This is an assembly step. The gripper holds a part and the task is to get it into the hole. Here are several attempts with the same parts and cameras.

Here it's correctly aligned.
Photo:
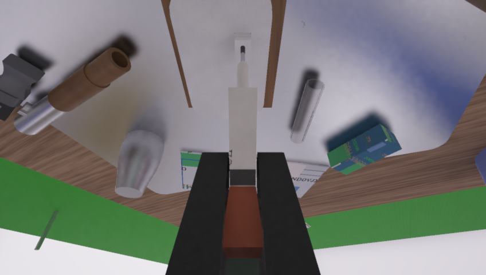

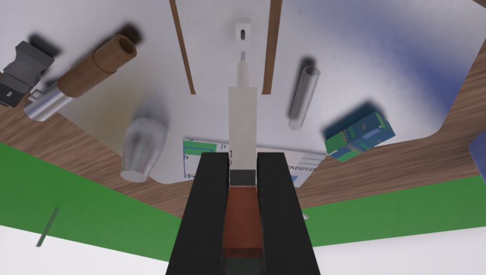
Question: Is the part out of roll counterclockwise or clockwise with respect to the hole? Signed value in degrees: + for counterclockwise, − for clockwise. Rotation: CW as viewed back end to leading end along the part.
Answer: 0
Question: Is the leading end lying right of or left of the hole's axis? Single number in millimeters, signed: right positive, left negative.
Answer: 0.0
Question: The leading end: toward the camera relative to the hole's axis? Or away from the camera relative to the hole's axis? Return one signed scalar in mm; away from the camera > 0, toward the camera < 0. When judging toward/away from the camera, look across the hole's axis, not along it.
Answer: 0.1
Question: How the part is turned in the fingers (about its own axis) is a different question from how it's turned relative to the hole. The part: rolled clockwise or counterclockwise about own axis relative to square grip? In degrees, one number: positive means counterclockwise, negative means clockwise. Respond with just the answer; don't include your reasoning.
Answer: 0
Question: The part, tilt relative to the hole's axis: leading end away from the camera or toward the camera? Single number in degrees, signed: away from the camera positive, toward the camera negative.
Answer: 0
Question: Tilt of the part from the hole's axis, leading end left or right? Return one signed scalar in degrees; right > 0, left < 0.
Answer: 0
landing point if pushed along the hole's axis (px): [242, 35]
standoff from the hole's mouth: 16.9 mm

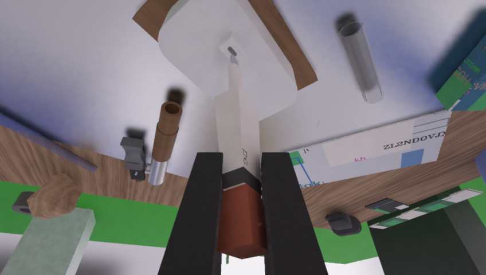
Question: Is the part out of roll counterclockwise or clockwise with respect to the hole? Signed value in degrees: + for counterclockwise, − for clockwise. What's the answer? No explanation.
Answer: -7
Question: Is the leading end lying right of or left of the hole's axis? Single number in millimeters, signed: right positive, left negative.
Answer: 1.0
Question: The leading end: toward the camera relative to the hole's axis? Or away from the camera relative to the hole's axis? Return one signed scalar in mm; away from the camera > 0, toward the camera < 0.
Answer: 1.0
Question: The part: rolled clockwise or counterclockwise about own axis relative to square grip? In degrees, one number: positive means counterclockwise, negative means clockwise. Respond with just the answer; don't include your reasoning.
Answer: 30
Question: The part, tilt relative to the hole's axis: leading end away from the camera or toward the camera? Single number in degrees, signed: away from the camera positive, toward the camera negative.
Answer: 1
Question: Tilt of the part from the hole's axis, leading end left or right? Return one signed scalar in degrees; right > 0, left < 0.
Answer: -3
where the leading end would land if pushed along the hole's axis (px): [234, 54]
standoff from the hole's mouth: 4.0 mm

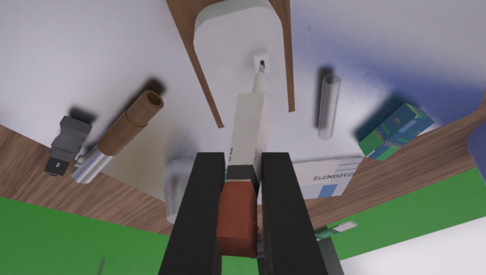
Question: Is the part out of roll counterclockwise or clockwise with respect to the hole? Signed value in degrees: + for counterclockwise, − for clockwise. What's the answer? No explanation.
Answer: 1
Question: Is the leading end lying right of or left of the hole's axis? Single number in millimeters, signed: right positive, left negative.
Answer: -0.9
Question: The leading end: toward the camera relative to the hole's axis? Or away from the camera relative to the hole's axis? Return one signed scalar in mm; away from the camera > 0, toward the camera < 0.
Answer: -4.0
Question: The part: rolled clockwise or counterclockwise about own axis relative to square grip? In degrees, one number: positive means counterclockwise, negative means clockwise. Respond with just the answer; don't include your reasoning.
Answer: 13
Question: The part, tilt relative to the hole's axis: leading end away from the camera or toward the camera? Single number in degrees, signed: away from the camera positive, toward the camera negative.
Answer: 7
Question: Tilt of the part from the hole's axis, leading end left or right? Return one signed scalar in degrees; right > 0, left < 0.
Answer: 13
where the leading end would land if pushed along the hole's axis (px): [258, 58]
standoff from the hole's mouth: 10.2 mm

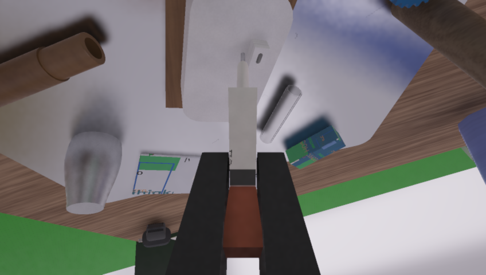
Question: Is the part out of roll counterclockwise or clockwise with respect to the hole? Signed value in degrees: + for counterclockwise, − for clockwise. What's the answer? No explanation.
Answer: 15
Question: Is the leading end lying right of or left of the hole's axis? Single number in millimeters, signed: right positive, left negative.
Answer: -6.2
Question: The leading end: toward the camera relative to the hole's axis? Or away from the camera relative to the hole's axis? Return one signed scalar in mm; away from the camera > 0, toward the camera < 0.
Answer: -4.2
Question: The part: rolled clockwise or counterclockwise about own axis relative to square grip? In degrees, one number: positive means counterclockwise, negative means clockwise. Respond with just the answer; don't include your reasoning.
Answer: 0
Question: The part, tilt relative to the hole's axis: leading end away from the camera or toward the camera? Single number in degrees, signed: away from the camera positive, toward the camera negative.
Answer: 7
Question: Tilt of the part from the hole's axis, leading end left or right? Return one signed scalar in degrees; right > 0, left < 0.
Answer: 10
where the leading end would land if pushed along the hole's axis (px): [242, 56]
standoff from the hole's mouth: 0.4 mm

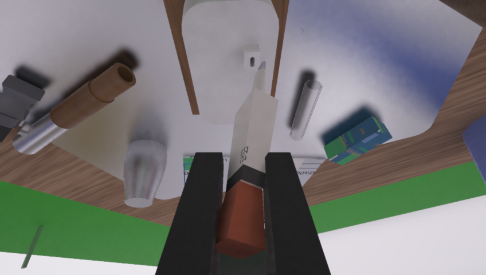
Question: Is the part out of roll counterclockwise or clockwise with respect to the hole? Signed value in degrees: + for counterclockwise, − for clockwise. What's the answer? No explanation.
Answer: -27
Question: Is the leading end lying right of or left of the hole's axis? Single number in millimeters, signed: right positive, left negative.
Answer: 3.8
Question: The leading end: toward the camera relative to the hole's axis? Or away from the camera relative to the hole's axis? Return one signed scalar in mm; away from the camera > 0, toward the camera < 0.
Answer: -1.8
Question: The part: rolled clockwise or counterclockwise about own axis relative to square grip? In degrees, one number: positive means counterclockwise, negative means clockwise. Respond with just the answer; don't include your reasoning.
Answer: -28
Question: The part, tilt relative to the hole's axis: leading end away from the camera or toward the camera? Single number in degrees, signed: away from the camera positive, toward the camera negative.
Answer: 9
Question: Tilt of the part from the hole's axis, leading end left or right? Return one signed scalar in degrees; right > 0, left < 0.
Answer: 12
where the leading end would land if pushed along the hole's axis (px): [259, 56]
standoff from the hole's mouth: 6.7 mm

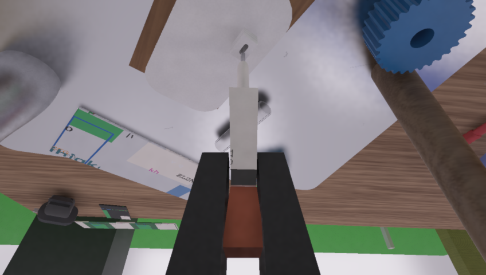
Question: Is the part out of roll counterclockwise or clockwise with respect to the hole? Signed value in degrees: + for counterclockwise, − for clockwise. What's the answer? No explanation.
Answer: 34
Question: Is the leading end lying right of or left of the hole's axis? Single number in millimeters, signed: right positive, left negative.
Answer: -0.3
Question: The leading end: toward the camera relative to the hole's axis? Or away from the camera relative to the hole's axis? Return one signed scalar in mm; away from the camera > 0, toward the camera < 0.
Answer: 3.1
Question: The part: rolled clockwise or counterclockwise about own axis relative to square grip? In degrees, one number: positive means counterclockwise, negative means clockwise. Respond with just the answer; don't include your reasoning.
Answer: -2
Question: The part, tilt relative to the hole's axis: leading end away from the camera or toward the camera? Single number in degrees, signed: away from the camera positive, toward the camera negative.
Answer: 0
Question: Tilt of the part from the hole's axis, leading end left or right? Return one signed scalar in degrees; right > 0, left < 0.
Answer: 0
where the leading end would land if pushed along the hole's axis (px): [242, 56]
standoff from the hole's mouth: 0.9 mm

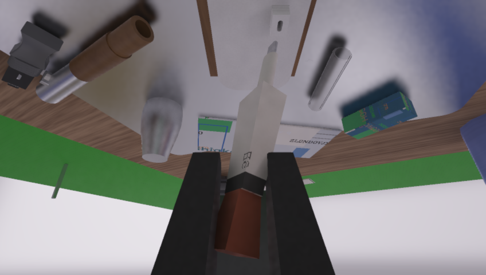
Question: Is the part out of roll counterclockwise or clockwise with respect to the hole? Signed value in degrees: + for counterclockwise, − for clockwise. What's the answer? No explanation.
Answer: -32
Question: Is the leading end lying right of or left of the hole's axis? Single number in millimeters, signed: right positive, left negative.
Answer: -3.3
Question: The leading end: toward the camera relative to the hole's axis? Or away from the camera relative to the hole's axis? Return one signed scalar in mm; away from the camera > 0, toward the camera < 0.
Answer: -0.7
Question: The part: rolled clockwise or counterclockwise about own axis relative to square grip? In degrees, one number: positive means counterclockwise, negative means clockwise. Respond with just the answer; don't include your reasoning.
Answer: -32
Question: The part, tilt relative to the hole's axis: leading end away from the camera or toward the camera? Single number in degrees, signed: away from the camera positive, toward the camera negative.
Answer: 6
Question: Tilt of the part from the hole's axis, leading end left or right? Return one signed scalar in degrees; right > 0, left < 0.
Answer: 10
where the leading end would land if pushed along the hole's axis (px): [271, 26]
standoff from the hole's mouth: 11.0 mm
